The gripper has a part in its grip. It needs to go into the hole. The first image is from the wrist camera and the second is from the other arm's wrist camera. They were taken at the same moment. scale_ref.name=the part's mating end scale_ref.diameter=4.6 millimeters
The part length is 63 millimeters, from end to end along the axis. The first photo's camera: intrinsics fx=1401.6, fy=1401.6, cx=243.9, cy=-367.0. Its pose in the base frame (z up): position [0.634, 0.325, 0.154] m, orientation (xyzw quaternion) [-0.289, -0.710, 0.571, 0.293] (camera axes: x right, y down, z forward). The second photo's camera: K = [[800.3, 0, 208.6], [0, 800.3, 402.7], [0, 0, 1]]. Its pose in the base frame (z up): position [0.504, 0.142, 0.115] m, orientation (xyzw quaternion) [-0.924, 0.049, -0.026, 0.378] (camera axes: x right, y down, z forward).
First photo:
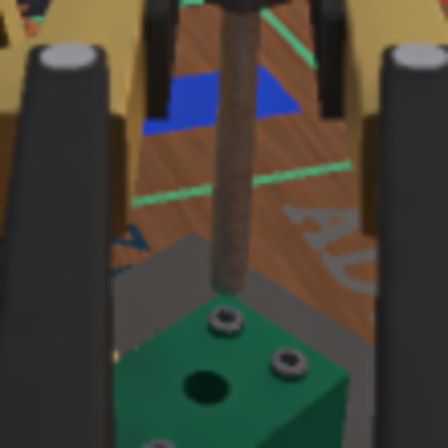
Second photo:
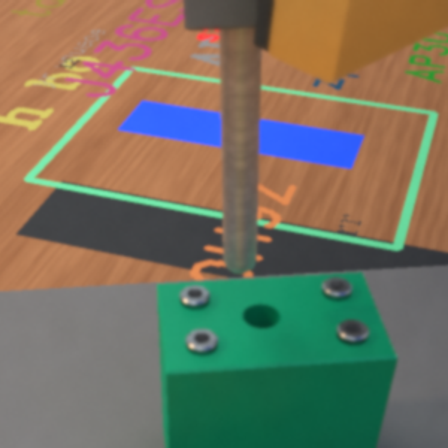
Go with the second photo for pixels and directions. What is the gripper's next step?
Tilt the part's top 5.6° to the far side, pivoting on its bottom. Shift the part 3 mm right and 2 mm to the far side. Then guide it straight in.

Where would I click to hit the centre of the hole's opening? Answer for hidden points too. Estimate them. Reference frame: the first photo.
[206, 387]

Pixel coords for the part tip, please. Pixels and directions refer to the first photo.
[226, 293]

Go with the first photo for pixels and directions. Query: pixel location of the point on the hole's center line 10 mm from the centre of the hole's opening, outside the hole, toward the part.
[213, 310]

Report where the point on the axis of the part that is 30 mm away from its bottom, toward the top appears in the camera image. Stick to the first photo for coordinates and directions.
[239, 44]

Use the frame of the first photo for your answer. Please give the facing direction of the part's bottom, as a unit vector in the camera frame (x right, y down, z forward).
[-0.05, 1.00, 0.08]

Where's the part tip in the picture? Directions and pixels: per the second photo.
[239, 269]

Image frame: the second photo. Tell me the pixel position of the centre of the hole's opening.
[261, 316]

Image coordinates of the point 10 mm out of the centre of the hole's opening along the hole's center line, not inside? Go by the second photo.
[265, 260]

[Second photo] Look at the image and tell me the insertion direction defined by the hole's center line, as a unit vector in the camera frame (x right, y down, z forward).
[-0.01, 0.70, 0.71]

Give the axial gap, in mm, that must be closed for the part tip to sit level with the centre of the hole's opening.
10 mm

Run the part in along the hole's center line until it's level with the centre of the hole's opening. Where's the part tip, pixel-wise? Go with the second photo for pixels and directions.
[237, 323]

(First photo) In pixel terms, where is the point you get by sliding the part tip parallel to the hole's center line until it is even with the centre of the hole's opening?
[220, 366]

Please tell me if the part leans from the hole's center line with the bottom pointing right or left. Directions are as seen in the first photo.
right

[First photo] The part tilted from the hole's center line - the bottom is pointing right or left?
right
